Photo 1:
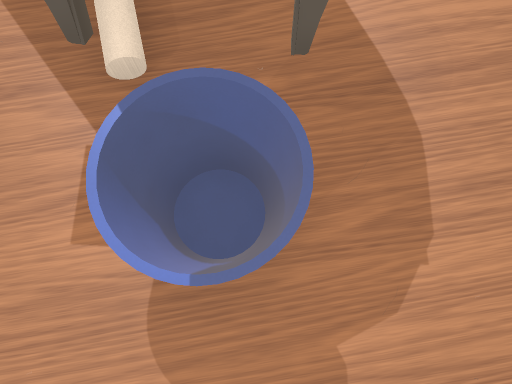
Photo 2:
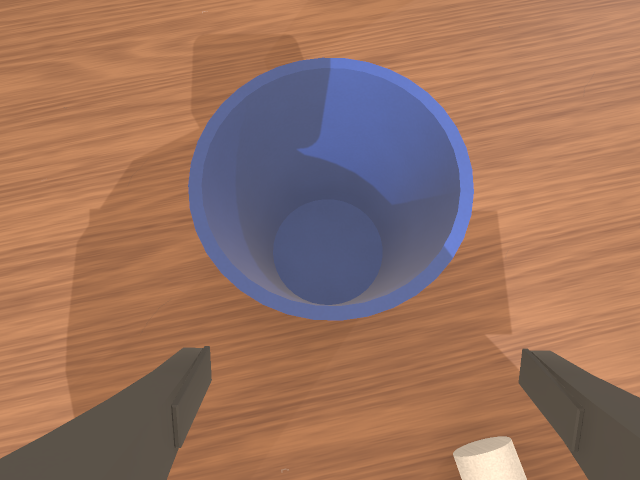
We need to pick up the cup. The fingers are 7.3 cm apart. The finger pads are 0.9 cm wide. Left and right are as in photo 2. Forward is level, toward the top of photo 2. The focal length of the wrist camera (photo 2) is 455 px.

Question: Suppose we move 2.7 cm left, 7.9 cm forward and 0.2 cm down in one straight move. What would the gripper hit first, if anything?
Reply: The cup

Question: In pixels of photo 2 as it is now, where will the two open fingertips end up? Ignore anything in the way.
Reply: [137, 82] and [389, 83]

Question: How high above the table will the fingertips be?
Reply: 7.3 cm
